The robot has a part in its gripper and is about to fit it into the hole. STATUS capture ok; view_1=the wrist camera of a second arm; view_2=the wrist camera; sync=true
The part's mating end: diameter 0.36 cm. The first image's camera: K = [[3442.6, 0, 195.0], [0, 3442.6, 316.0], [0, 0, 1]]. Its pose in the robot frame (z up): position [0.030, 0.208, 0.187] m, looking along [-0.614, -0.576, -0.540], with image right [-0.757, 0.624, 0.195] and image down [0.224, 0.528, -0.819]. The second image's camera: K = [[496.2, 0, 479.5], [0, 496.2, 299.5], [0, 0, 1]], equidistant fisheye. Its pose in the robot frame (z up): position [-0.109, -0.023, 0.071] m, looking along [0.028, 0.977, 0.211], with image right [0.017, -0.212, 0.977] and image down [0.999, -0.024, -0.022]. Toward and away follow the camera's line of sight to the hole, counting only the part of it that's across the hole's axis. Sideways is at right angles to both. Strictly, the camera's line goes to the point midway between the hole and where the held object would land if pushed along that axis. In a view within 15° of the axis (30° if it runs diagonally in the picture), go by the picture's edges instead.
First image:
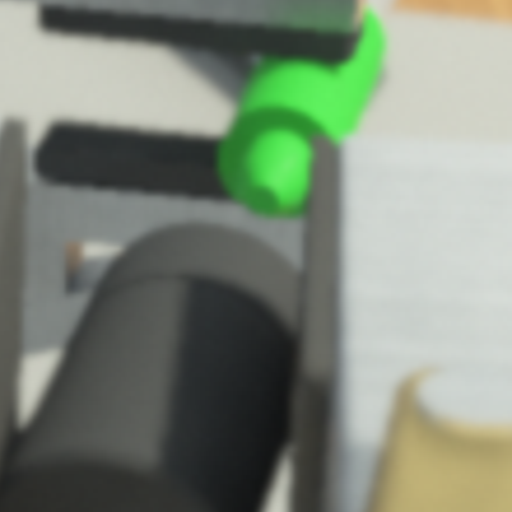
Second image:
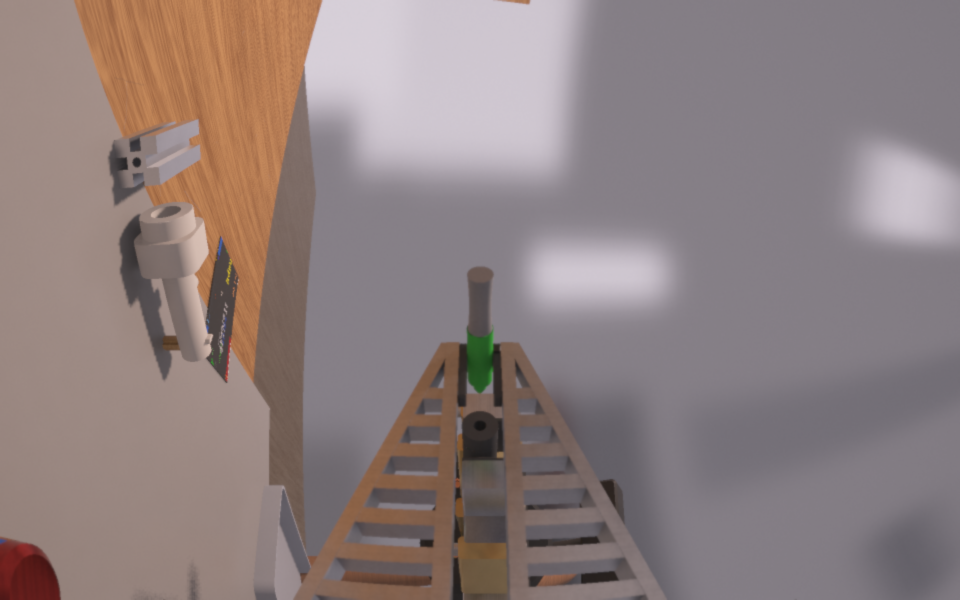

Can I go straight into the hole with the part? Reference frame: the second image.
Yes. It's lined up and straight, so push it straight in.
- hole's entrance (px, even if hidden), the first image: [205, 331]
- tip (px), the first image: [263, 199]
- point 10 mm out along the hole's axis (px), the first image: [241, 247]
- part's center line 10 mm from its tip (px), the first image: [293, 129]
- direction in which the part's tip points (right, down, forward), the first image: [-0.18, 0.41, -0.90]
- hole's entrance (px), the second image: [480, 425]
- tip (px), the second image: [479, 391]
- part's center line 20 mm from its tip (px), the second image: [480, 339]
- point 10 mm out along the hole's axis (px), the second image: [480, 405]
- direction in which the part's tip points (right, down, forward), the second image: [0.00, 0.76, 0.65]
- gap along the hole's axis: 16 mm
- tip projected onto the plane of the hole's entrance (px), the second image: [479, 425]
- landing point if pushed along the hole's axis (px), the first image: [206, 332]
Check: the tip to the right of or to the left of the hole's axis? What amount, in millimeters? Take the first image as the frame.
0 mm
